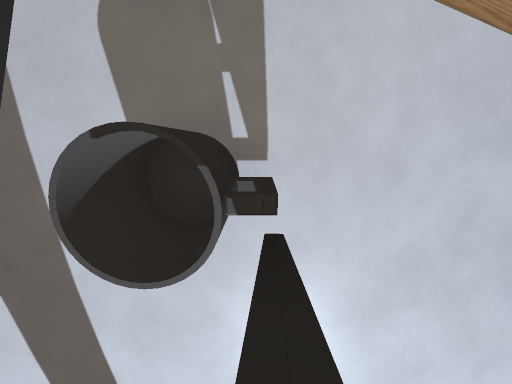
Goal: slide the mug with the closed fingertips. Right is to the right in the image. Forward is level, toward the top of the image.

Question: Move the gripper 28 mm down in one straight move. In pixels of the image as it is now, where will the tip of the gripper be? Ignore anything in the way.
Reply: (271, 227)

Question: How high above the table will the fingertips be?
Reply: 27 mm

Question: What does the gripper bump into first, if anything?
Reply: Nothing

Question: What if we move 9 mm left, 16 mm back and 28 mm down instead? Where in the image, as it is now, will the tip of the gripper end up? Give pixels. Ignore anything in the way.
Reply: (260, 245)

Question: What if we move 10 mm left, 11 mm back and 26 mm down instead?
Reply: (258, 241)
